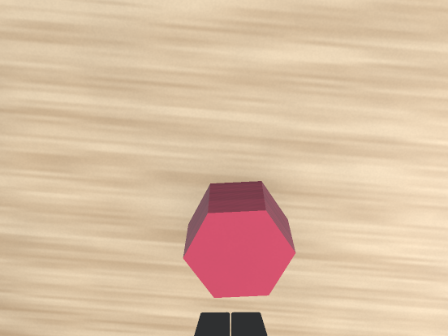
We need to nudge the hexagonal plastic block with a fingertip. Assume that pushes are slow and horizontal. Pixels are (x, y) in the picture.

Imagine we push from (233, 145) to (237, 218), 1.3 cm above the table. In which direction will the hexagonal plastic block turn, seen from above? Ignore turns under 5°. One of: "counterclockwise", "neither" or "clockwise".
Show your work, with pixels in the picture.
In the picture, it goes mostly down.
The center of mass is at (238, 237).
The push's line passes through the center of mass.
Pushing down, through the center of mass, slides it with almost no turn.
Answer: neither
